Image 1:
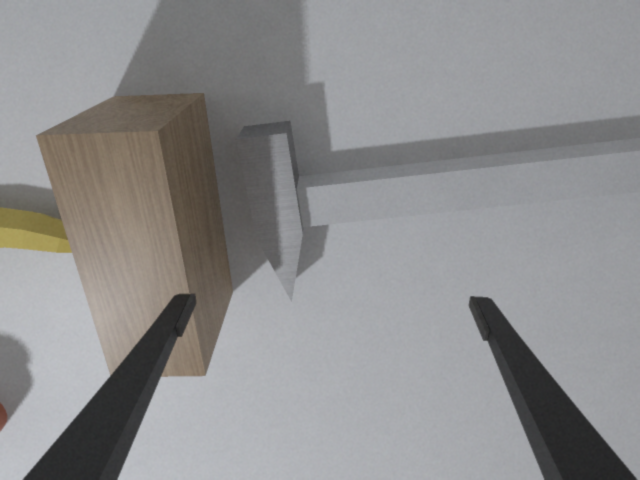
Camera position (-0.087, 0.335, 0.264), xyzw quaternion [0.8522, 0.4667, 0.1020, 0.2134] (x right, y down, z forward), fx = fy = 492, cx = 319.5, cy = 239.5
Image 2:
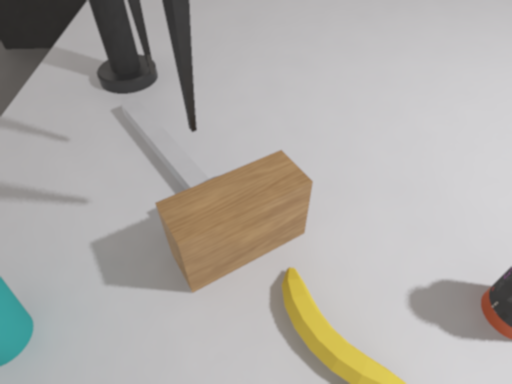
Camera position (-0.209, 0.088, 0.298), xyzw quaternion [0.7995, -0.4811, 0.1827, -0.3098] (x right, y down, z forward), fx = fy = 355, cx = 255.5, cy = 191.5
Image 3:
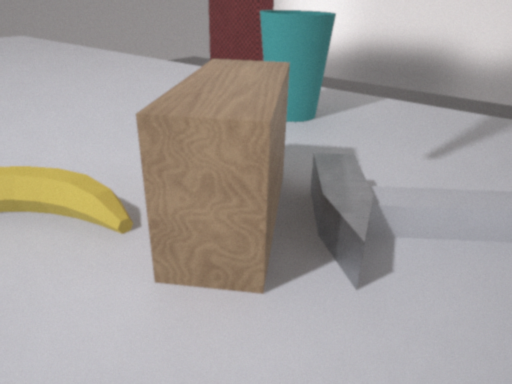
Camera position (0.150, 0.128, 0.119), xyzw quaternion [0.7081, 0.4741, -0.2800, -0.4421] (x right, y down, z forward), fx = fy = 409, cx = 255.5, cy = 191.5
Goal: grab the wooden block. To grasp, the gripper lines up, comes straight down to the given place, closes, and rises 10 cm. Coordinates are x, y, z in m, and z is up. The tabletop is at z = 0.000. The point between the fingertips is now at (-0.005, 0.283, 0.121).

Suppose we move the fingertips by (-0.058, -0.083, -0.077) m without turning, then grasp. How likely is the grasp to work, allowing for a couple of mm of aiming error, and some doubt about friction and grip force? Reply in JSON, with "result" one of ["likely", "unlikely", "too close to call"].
{"result": "likely"}

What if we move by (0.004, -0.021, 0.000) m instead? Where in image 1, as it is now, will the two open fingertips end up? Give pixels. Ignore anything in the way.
(160, 330) and (421, 334)

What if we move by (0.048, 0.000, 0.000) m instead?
(275, 385) and (522, 389)
